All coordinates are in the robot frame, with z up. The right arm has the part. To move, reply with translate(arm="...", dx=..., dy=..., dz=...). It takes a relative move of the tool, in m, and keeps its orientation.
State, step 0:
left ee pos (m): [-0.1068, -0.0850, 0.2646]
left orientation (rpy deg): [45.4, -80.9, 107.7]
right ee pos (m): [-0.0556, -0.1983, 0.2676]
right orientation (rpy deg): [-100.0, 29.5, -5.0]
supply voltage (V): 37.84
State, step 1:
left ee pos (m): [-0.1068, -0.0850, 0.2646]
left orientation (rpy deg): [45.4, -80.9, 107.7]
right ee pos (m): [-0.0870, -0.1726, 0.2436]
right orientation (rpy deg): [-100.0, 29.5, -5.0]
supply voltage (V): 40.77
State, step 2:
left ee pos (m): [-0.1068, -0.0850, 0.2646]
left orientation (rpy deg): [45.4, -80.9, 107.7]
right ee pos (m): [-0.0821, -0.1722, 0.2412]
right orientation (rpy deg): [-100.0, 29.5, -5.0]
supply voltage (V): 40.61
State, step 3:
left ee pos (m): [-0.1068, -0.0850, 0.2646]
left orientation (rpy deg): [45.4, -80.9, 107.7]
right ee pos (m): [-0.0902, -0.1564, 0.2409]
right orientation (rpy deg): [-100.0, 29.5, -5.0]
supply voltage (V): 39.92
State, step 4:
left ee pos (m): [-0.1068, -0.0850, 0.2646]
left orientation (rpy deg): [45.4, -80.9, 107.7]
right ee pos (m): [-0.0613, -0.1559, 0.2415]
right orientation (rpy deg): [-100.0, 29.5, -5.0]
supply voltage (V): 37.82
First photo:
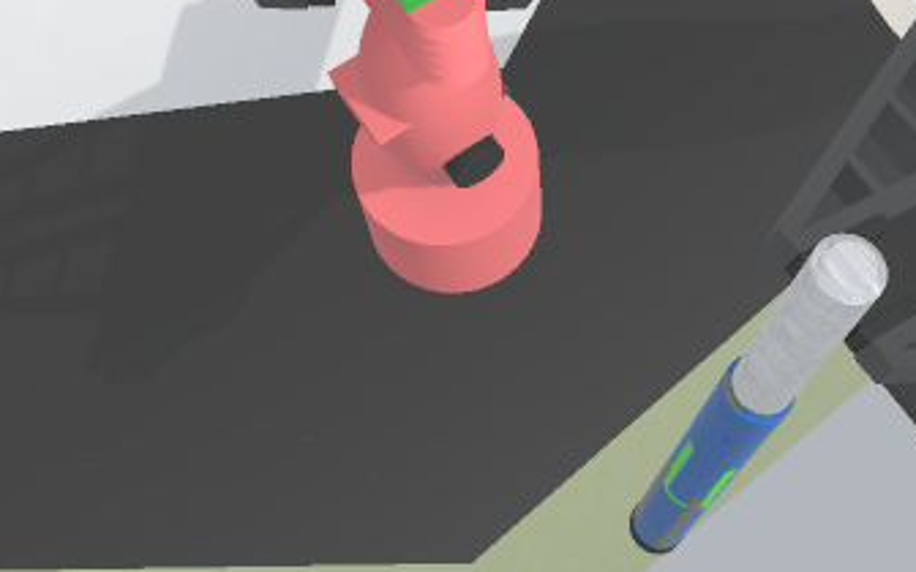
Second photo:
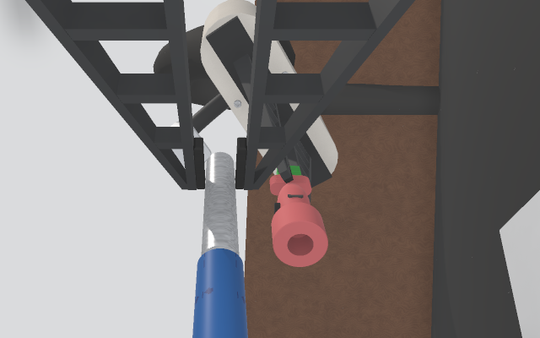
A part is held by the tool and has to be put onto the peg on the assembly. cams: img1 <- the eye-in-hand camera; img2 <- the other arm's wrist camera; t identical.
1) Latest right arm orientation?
[-100.0, 29.5, -5.0]
